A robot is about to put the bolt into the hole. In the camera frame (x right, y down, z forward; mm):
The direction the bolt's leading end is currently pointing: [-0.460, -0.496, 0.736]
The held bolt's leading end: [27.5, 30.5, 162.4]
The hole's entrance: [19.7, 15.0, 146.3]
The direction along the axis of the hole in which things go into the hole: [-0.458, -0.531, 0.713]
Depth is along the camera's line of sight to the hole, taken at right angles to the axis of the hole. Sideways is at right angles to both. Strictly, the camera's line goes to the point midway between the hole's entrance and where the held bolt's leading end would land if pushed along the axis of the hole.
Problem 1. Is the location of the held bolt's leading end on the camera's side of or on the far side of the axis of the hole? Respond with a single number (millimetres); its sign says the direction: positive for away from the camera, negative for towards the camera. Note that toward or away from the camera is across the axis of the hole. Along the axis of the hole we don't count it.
23
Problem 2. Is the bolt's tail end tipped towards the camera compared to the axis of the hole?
yes
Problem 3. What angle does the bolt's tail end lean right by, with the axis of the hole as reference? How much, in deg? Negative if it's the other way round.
1
